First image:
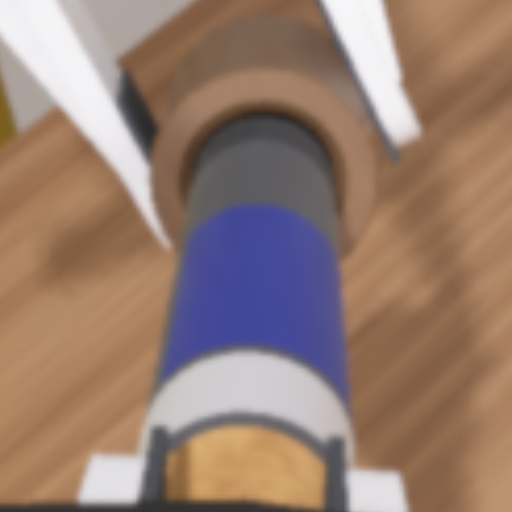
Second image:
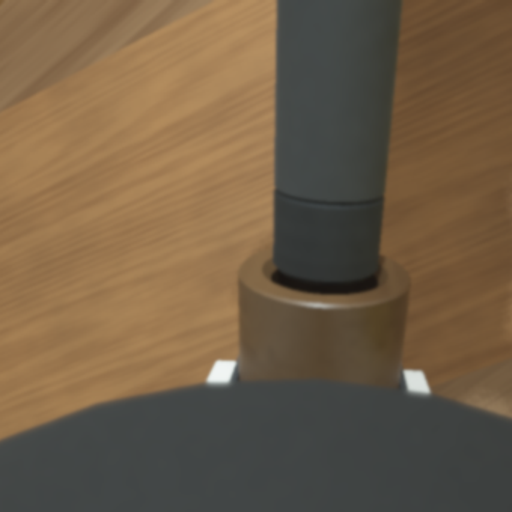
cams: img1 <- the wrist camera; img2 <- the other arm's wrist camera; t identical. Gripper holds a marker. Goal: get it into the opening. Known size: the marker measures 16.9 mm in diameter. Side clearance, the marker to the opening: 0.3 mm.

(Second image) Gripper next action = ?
It's lined up and straight, so guide it straight in.
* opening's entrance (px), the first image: (263, 183)
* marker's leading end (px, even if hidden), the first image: (263, 184)
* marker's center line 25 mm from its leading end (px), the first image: (259, 244)
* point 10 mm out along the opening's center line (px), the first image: (262, 205)
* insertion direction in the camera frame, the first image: [-0.02, -0.41, 0.91]
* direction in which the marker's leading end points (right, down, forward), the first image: [-0.02, -0.41, 0.91]
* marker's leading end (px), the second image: (325, 267)
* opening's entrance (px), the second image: (325, 270)
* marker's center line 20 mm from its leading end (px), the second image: (332, 138)
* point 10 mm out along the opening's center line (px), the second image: (328, 209)
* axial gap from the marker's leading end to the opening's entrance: 0.5 mm
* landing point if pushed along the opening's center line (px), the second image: (325, 270)
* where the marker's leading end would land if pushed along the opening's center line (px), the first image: (263, 183)
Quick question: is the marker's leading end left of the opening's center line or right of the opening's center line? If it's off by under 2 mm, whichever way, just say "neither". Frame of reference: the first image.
neither
